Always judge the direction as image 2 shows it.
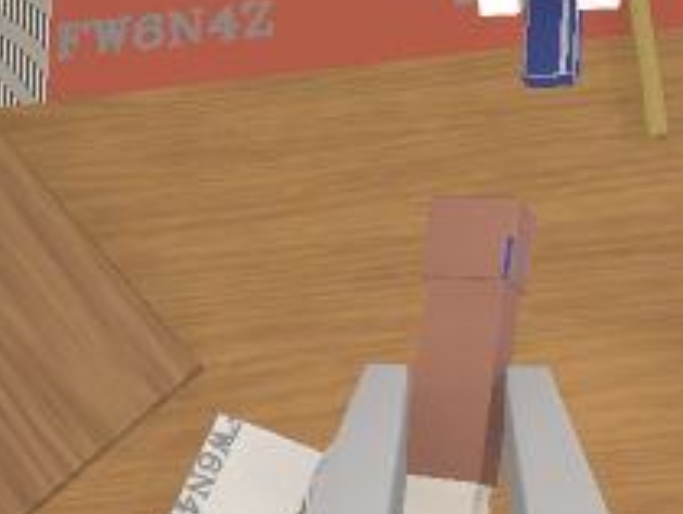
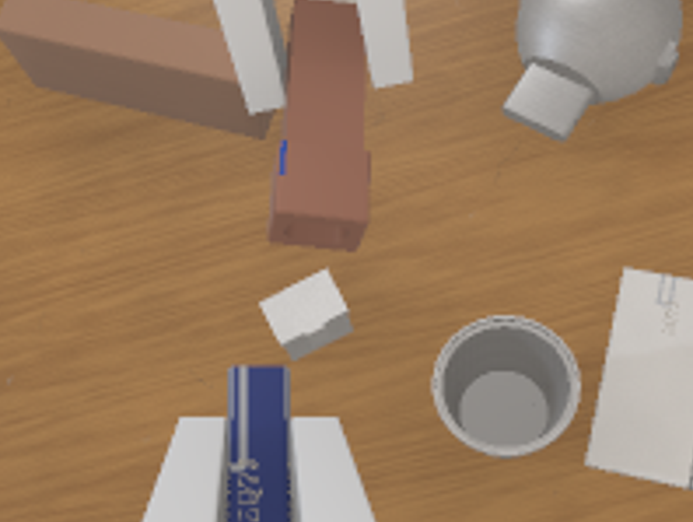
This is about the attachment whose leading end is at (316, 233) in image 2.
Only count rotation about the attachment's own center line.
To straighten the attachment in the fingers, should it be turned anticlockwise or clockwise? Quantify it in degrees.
anticlockwise, 20.0 deg
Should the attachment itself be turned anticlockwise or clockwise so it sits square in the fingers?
anticlockwise
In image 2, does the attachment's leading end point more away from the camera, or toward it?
toward
